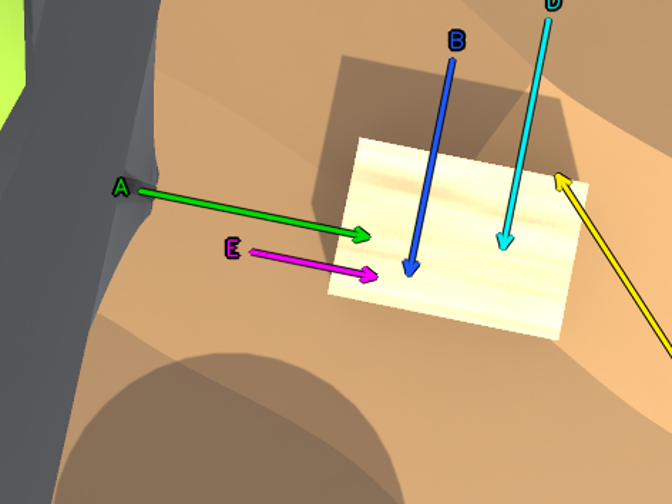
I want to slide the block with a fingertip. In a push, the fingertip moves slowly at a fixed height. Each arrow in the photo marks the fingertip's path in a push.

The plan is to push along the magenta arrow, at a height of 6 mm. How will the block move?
It slides, and turns counterclockwise by about 5° (seen from above).
